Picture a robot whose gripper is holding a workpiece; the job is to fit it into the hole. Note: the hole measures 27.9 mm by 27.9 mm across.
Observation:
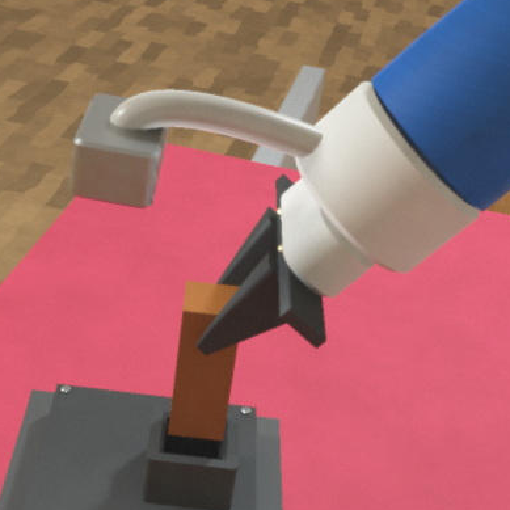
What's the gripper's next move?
Shift the workpiece 0.3 cm toward the viewer. Then guide it straight in.
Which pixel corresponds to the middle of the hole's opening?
(194, 435)
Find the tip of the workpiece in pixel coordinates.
(196, 420)
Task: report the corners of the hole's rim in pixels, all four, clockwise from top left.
(167, 414), (223, 420), (222, 457), (163, 450)
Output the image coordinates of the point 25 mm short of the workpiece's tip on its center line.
(202, 378)
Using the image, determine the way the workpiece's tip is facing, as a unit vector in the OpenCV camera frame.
[-0.11, 0.84, 0.52]
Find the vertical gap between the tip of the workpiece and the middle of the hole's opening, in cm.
0.7
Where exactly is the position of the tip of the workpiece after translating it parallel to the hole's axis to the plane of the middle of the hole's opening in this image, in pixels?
(195, 431)
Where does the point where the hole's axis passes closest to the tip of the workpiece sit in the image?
(195, 424)
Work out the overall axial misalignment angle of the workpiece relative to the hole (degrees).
0
